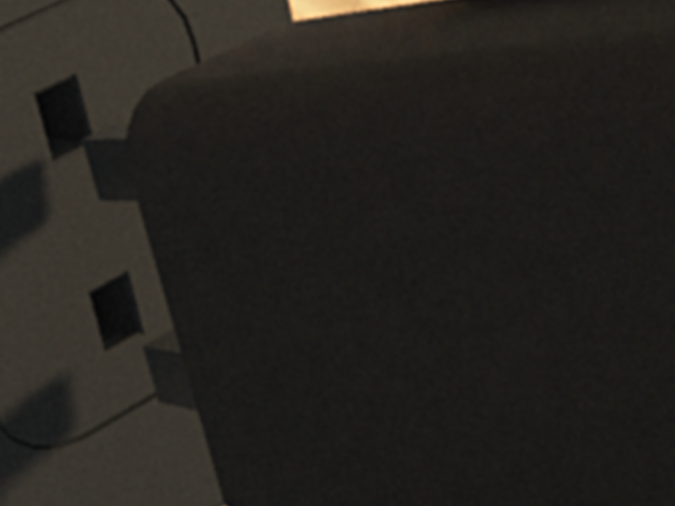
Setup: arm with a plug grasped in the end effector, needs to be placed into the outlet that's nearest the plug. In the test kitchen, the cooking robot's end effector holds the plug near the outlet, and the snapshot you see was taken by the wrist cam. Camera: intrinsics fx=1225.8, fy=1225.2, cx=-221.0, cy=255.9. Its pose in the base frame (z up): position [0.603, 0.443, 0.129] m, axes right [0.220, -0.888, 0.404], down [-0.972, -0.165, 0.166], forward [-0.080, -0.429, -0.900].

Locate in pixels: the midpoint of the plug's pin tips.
(132, 266)
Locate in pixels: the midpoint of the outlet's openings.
(91, 219)
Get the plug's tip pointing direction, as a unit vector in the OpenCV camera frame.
[-0.43, -0.05, 0.90]
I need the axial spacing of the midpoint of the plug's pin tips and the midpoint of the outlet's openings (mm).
5.0
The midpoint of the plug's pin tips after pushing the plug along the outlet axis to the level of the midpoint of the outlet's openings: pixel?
(100, 257)
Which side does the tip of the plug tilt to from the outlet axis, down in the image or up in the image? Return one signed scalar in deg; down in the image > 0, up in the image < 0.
+7
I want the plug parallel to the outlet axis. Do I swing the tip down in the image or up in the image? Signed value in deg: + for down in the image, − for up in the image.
-7
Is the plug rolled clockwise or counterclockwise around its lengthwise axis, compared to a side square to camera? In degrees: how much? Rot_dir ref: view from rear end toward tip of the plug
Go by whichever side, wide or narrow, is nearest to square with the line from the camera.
27° counterclockwise
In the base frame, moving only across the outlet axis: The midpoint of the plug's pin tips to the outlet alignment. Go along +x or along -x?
+x
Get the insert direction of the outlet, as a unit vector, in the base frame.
[0.00, 0.00, -1.00]
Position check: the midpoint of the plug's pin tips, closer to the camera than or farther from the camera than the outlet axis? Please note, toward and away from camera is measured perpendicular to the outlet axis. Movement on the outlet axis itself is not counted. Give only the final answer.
Farther
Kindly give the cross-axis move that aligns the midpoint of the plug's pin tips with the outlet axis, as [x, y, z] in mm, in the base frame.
[3.6, 2.3, 0.0]
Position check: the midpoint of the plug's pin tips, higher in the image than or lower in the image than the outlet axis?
Lower
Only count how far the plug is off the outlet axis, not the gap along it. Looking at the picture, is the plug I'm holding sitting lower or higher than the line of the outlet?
lower
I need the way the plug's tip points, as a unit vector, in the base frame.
[-0.11, 0.00, -0.99]
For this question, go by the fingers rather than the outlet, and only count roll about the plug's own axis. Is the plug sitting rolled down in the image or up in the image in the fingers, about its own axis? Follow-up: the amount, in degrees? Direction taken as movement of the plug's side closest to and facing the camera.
26° down
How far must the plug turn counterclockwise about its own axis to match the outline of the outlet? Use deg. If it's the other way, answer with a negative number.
+2
